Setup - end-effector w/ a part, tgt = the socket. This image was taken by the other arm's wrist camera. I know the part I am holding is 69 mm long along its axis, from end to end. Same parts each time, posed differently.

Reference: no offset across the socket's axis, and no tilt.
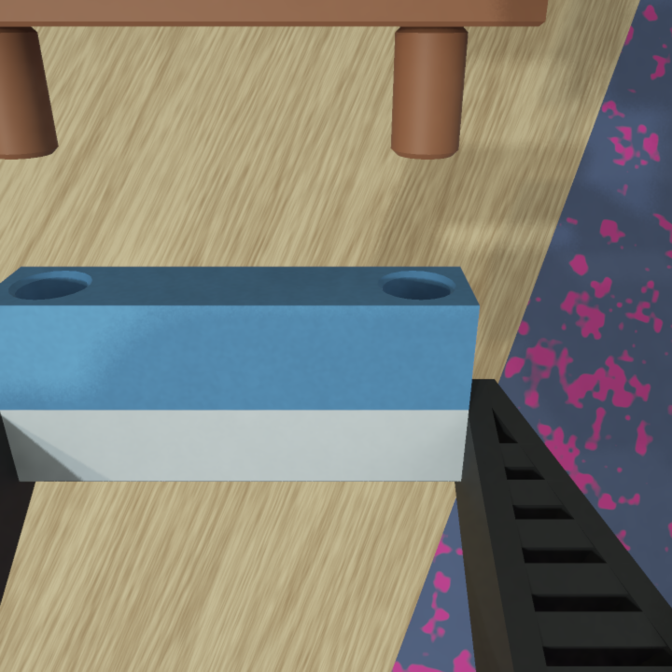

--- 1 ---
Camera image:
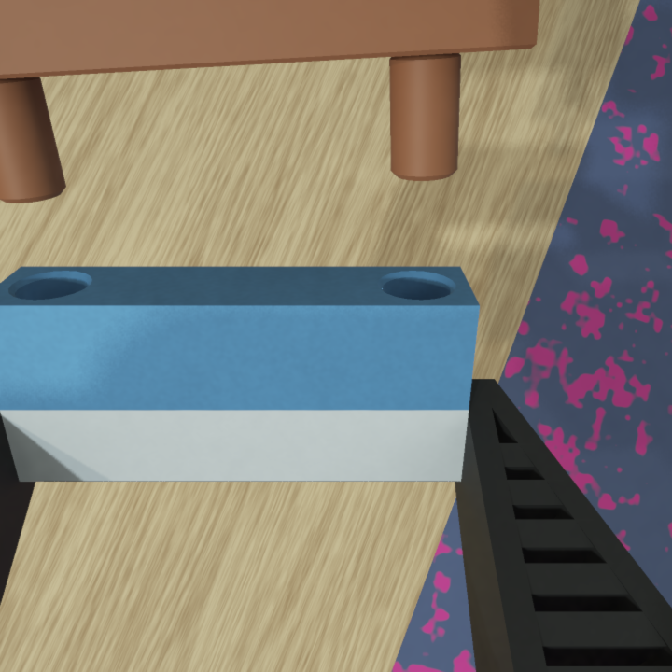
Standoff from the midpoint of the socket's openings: 12 mm

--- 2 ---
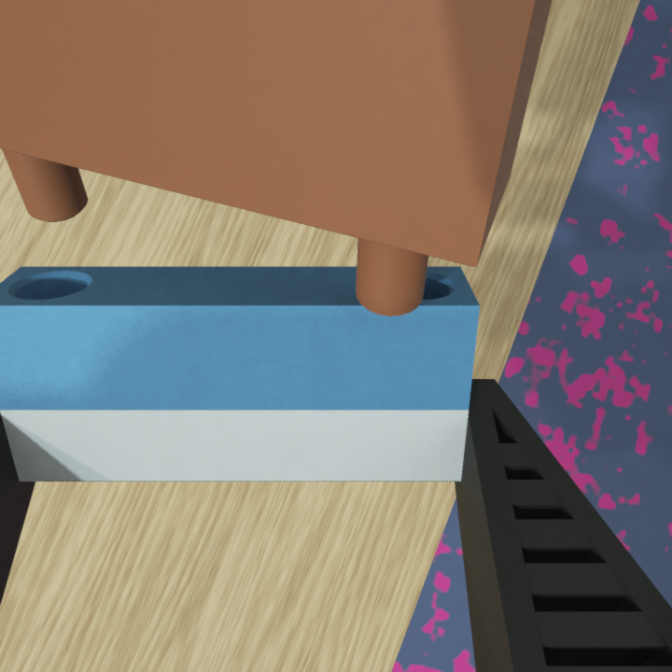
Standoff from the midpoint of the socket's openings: 4 mm

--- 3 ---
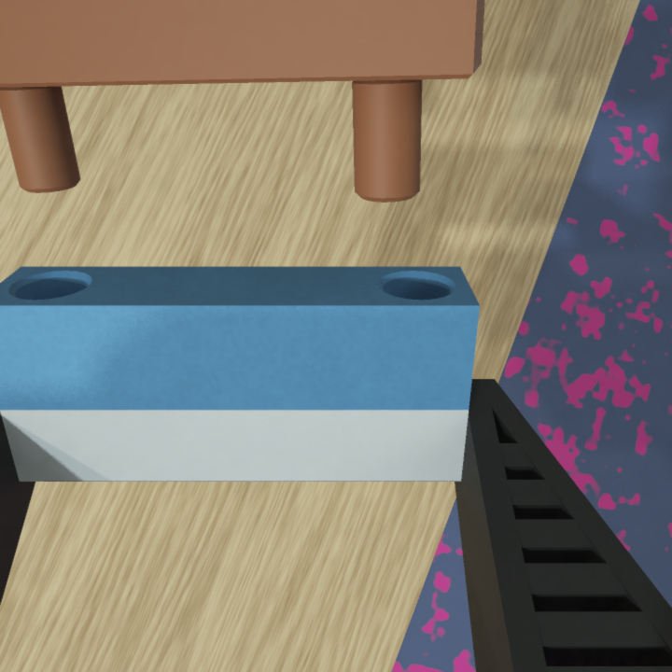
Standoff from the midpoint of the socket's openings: 10 mm

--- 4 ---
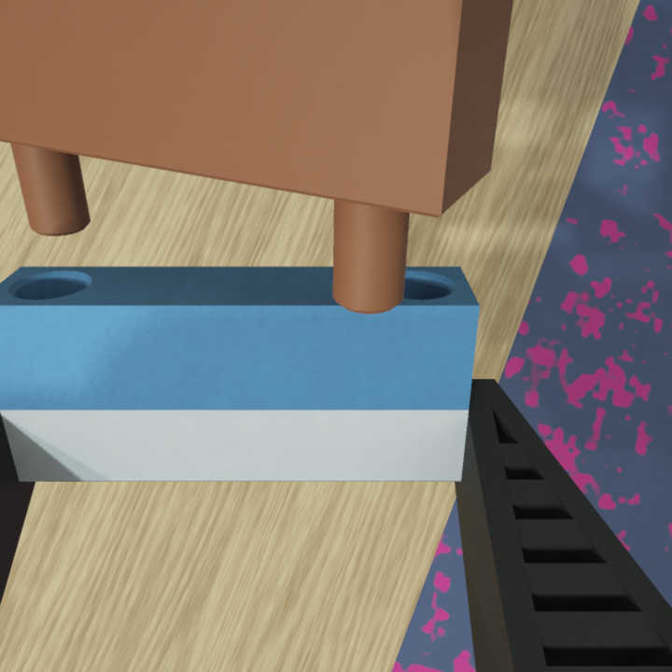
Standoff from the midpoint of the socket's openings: 3 mm

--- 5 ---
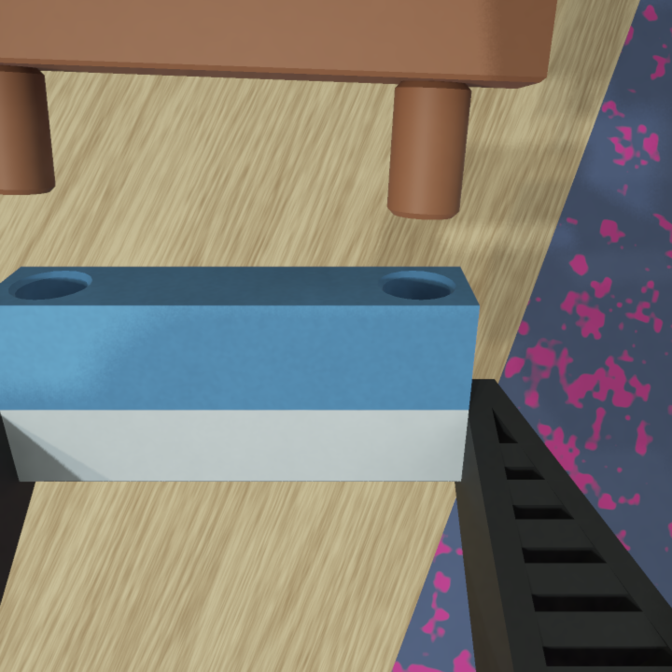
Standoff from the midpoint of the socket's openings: 11 mm

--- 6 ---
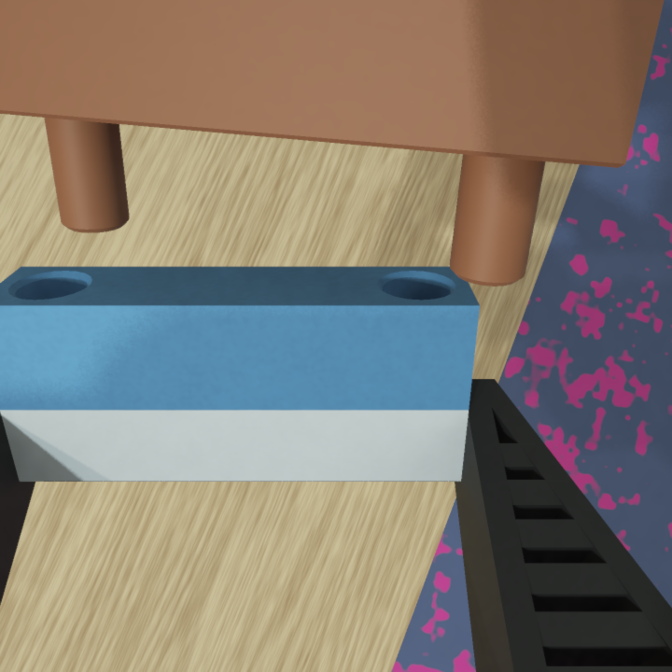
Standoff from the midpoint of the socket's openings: 7 mm

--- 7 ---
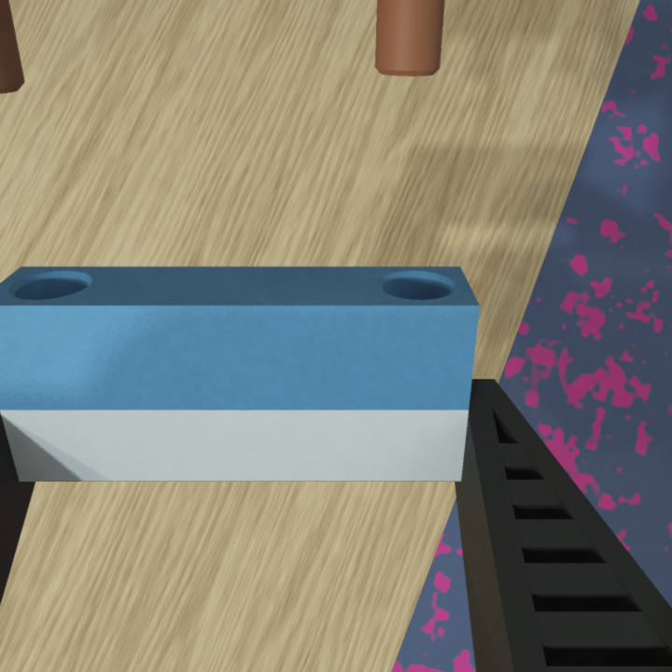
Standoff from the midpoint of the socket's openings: 22 mm
